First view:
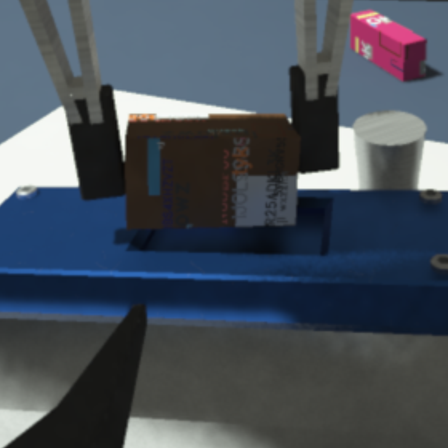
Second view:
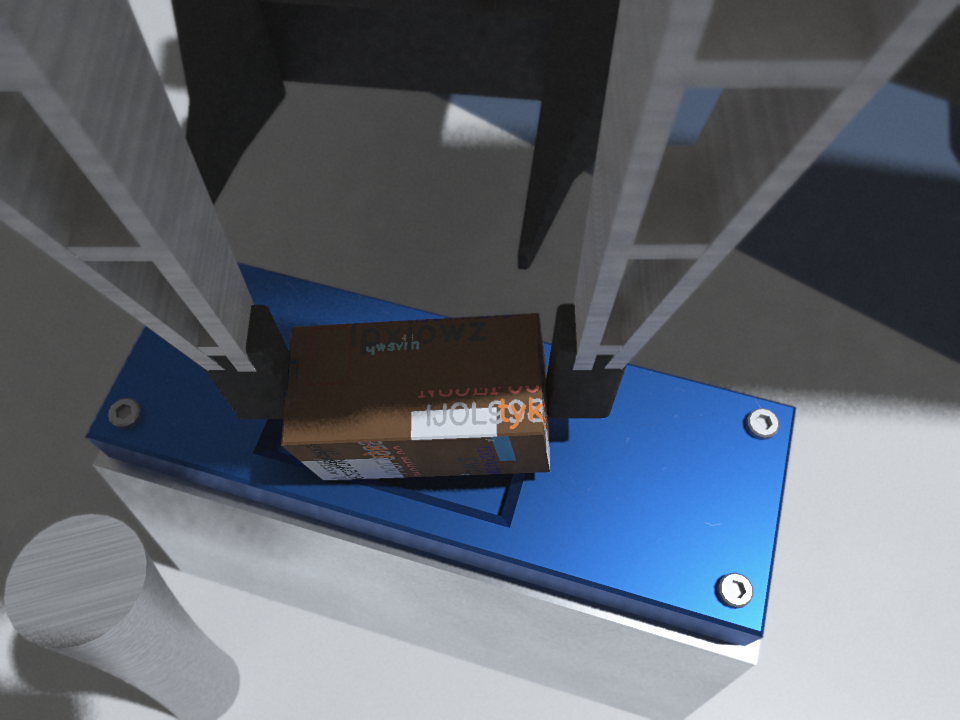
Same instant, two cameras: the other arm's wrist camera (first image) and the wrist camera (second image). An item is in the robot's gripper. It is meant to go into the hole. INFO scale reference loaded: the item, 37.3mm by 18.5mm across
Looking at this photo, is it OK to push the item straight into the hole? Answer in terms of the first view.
No. Tilt the item's rear end 7° left and 4° towards the camera, pivoting on its leading end. Turn it 17° clockwise, as seen from its rear end. Move the item 5.8 mm right and 1.5 mm towards the camera. Then slide it straight in.
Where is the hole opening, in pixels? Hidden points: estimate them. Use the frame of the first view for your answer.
x=235, y=222
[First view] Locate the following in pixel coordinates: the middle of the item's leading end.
x=209, y=211
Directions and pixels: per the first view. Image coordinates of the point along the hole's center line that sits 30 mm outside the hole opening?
x=224, y=102
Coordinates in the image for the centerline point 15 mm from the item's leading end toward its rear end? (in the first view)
x=210, y=150
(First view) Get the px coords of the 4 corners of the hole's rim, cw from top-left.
x=164, y=199, x=325, y=201, x=319, y=250, x=136, y=246
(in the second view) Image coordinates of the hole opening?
x=404, y=419
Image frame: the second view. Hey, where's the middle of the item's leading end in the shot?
x=436, y=422
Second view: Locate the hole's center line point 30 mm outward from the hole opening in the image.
x=385, y=337
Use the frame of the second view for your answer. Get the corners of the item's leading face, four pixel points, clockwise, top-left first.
x=330, y=376, x=546, y=365, x=550, y=472, x=324, y=480
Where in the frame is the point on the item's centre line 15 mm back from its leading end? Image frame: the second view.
x=419, y=392
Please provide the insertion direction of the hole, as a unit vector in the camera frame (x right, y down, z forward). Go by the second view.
[0.01, 0.44, 0.90]
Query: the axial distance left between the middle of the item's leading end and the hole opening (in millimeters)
2.9 mm
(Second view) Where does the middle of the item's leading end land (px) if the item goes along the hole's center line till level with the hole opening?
x=437, y=428
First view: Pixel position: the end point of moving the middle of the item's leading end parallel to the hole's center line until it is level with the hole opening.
x=210, y=222
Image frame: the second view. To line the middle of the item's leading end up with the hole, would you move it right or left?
left
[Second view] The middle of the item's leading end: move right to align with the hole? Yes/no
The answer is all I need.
no
